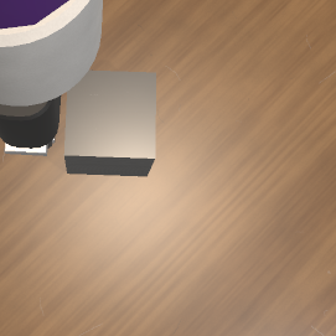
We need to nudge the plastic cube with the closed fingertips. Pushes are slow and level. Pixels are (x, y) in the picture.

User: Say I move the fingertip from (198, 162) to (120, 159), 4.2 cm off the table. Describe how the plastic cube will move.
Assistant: It slides, and turns clockwise by about 25° (seen from above).
